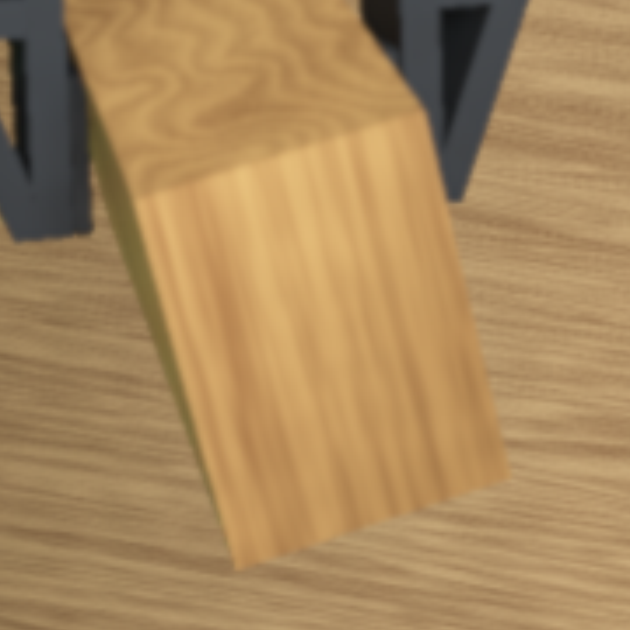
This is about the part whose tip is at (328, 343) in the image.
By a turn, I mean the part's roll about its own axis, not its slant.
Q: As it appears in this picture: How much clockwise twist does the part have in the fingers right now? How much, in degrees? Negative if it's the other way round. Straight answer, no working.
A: -13.3
